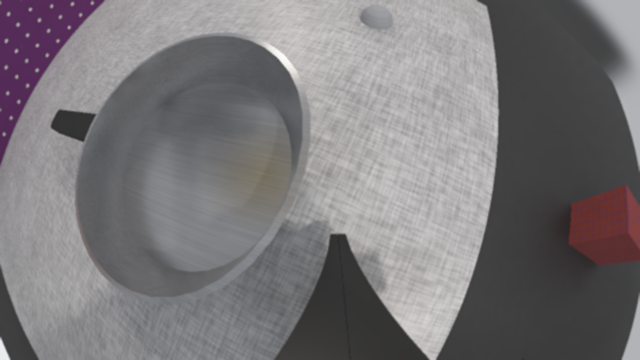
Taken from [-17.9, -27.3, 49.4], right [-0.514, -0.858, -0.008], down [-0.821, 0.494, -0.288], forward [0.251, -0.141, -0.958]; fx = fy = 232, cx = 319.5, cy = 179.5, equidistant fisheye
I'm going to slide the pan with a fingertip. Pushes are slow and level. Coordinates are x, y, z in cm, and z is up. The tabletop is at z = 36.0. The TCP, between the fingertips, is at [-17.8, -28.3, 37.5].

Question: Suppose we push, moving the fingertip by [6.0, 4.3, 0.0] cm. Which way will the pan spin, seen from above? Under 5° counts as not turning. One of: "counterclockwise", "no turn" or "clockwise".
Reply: no turn

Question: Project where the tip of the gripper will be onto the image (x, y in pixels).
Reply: [218, 181]

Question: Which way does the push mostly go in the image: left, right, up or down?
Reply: left

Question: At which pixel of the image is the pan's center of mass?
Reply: [174, 157]

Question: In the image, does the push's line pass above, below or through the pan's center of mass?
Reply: Through it

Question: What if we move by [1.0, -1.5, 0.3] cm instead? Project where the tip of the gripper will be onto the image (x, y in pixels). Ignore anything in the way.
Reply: [353, 204]
